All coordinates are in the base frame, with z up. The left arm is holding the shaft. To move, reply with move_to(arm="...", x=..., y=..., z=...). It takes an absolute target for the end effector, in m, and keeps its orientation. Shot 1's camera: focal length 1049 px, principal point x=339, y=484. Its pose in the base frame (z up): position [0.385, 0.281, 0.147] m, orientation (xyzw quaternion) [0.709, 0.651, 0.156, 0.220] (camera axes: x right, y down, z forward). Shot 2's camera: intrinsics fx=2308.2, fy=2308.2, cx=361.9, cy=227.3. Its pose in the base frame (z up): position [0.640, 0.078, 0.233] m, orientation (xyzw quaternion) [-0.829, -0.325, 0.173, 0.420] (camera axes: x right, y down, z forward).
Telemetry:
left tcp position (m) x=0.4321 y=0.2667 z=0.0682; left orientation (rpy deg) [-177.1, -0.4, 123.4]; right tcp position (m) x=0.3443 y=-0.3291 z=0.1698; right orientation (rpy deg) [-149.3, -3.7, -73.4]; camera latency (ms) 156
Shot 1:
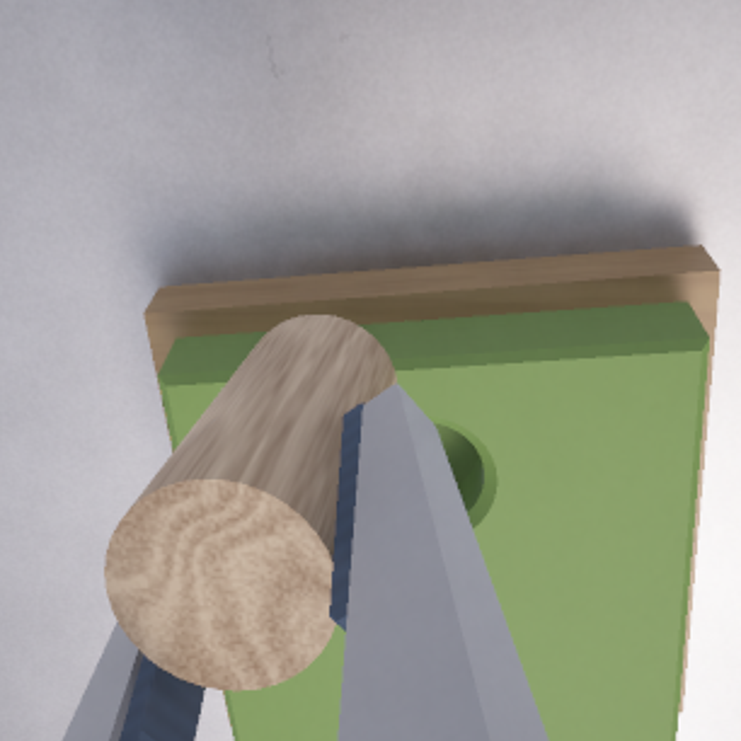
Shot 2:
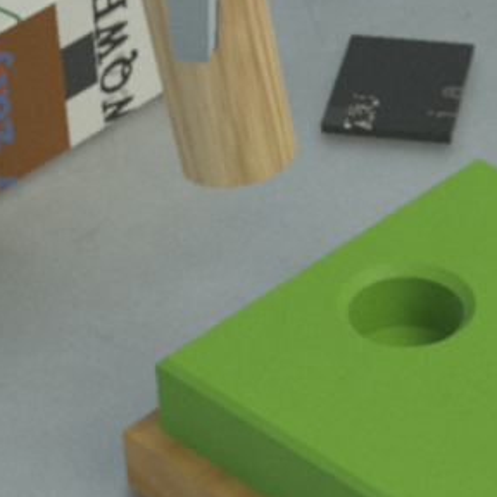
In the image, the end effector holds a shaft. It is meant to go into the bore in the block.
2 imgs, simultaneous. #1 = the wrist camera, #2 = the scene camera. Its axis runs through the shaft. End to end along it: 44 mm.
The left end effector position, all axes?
x=0.4321 y=0.2667 z=0.0682

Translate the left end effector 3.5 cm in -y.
move_to(arm="left", x=0.4321, y=0.2317, z=0.0682)

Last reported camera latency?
156 ms
